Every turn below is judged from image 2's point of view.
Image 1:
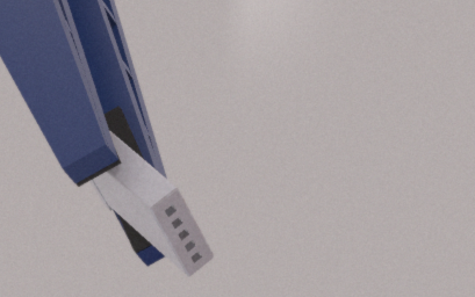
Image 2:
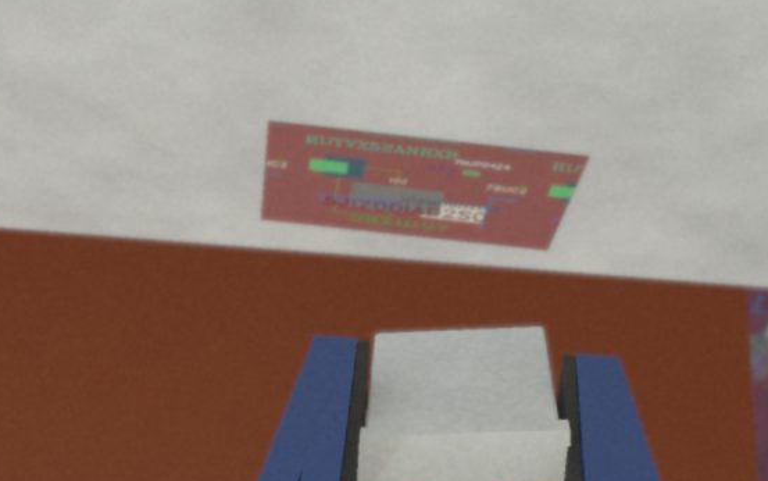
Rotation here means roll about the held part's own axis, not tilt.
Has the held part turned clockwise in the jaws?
no
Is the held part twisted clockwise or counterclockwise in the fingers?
counterclockwise
